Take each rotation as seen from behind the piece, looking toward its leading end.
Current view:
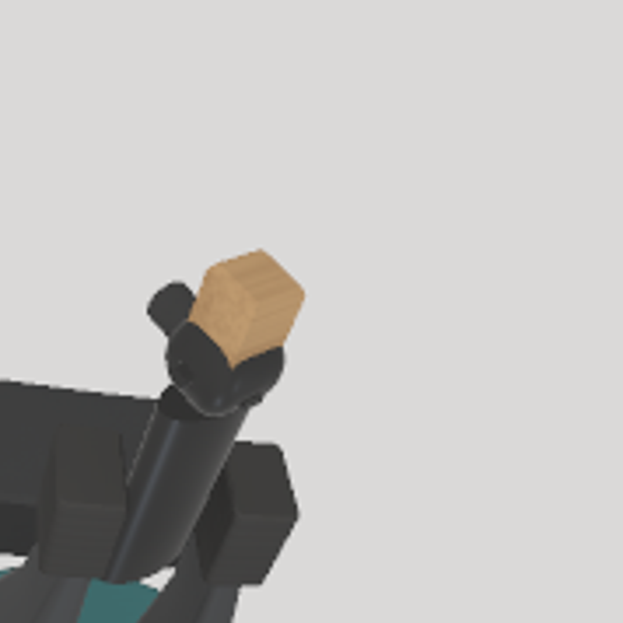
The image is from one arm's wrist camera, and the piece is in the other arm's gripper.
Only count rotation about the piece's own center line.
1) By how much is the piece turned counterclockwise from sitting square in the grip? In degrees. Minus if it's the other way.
-32

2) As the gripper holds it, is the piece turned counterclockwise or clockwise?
Clockwise

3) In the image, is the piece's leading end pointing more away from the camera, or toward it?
Toward
